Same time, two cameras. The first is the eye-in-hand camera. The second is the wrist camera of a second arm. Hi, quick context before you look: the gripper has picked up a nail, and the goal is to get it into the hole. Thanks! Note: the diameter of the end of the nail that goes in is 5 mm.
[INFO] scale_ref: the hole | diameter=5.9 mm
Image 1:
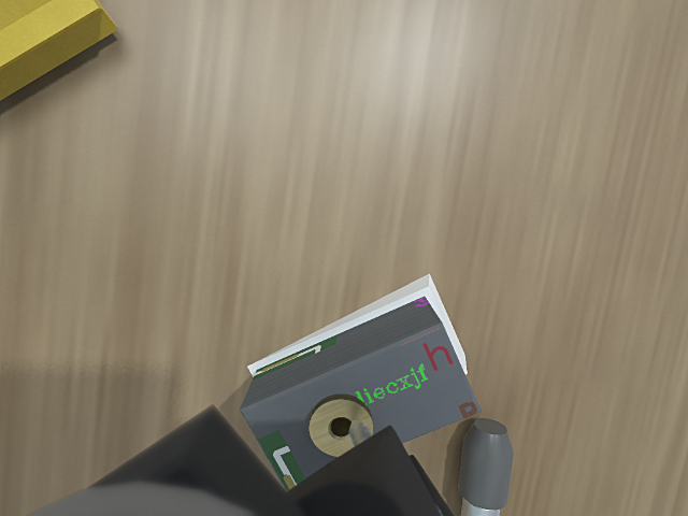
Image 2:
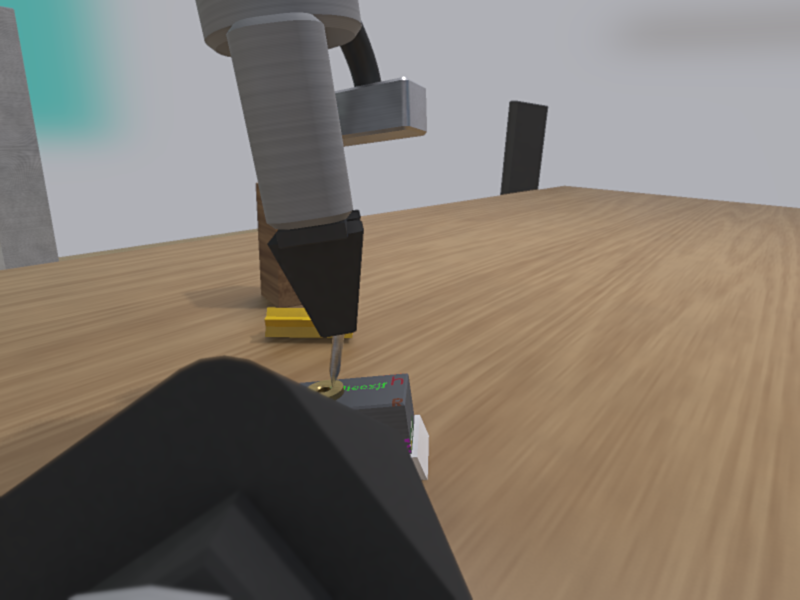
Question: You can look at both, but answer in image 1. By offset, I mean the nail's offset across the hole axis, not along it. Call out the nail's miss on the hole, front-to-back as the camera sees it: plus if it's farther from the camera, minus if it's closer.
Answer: -2 mm
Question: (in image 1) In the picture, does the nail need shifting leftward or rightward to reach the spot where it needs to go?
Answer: It needs shifting leftward.
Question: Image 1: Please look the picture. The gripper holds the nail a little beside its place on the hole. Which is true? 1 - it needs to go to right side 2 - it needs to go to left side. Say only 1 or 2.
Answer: 2
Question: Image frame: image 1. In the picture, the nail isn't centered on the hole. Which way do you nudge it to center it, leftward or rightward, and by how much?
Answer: Leftward, 3 mm
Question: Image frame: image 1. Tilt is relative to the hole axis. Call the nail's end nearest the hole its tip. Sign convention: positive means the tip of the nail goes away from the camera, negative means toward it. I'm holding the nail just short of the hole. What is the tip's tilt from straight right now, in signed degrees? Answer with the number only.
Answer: 14.4
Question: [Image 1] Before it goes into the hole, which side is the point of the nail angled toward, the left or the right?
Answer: It's angled toward the left.
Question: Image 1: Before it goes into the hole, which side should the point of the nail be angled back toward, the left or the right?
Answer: It should be angled back toward the right.
